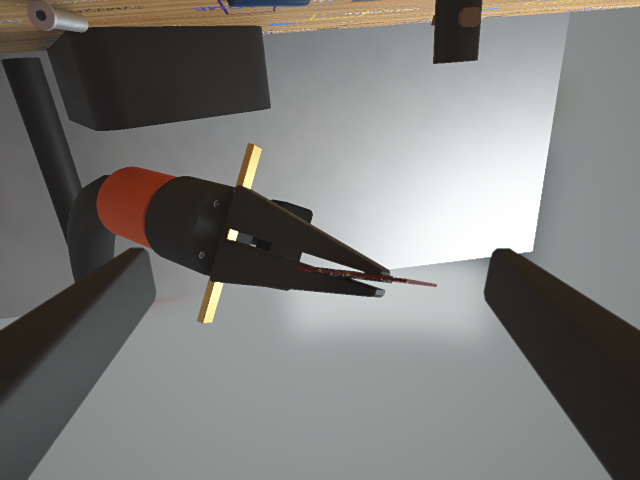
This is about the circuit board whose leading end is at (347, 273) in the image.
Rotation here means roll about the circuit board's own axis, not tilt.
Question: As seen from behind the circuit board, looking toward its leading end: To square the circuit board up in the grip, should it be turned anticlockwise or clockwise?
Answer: anticlockwise

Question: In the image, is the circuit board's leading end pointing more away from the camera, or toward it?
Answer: toward

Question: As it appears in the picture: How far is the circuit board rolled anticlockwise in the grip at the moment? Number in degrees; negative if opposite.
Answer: 10
